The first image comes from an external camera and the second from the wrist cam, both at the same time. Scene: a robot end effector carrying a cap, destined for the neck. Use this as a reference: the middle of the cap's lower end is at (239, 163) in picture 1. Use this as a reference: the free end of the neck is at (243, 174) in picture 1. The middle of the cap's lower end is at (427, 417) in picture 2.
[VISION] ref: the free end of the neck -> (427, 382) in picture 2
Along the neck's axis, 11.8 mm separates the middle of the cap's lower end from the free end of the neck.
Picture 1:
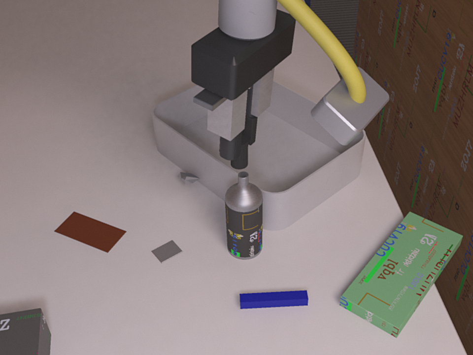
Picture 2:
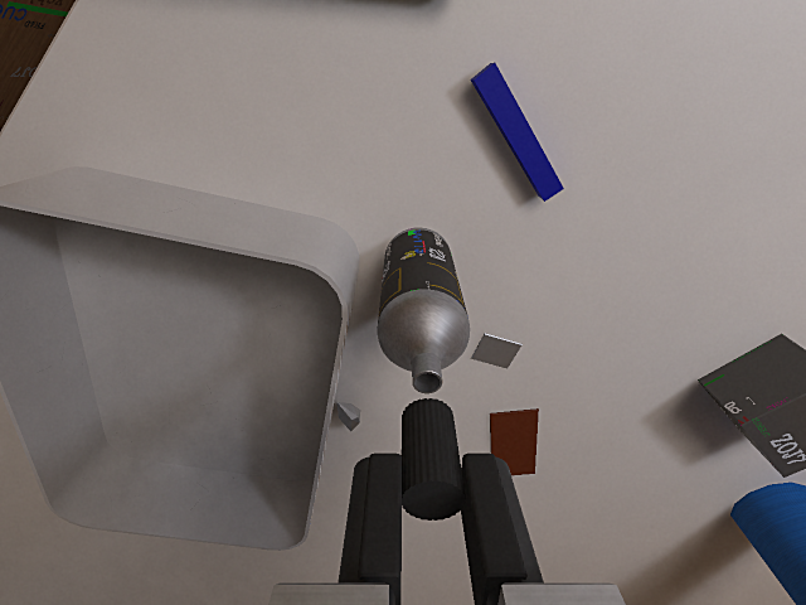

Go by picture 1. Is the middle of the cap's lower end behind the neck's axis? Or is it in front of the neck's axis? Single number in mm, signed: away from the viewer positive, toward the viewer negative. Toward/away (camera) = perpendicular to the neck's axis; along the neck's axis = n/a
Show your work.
Picture 1: leading end at (239, 163), neck at (243, 174)
Picture 2: leading end at (427, 417), neck at (427, 382)
Let g be the gap along the axis, d the offset away from picture 1's camera, and s the offset to the right in picture 1
s ≈ -3.9 mm
In picture 1 it looks 11.1 mm out along the axis: 0.76 g + 0.65 d = 11.1
In picture 2 it looks -0.9 mm across the axis (right is positive): -0.87 d - 0.5 s = -0.9
Solving: g = 11.8 mm, d = 3.3 mm
Answer: 3.3

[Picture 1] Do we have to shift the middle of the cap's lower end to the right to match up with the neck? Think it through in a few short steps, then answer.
Leading end at (239, 163), neck at (243, 174)
Gap along the axis ≈ 11.8 mm
Pushed straight on, it lands at (239, 172)
Its miss has a component of 3.8 px to the left
Scale that way ≈ 0.96 px/mm
Offset = 3.8 / 0.96 = 4.0 mm
Answer: Yes
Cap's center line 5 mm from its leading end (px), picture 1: (239, 160)
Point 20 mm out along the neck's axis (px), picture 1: (243, 159)
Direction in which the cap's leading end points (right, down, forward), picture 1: [0.01, 0.75, 0.66]
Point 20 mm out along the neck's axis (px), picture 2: (430, 425)
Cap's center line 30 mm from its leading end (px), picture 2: (433, 498)
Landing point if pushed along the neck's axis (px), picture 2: (425, 393)

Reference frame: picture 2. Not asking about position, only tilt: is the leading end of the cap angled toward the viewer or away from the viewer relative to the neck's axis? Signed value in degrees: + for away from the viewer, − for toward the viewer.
1

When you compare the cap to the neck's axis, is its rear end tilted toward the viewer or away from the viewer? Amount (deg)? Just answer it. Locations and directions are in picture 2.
Toward, 1°

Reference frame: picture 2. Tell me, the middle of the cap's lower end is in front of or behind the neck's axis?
Behind

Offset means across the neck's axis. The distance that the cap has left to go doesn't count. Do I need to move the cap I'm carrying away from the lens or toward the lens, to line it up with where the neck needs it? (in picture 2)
I need to move it toward the lens.
